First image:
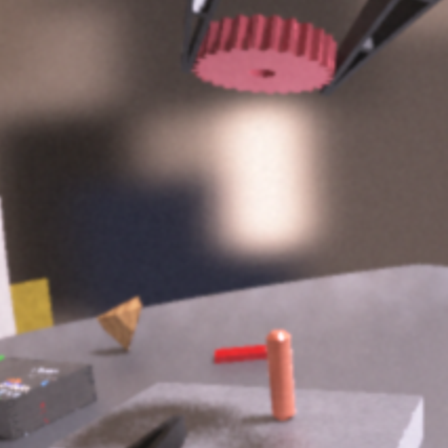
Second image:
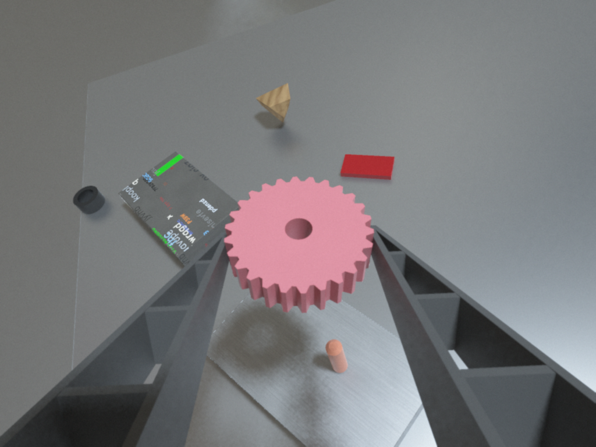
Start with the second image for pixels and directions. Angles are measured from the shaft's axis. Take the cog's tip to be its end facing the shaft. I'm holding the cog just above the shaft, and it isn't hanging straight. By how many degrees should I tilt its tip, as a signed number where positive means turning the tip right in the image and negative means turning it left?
10°
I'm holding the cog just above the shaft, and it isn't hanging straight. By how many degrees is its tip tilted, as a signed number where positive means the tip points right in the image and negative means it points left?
-10°
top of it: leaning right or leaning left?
right
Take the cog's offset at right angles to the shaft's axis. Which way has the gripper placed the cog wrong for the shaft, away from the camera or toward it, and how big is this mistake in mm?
Away from the camera, 1.2 mm.
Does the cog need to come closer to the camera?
Yes.
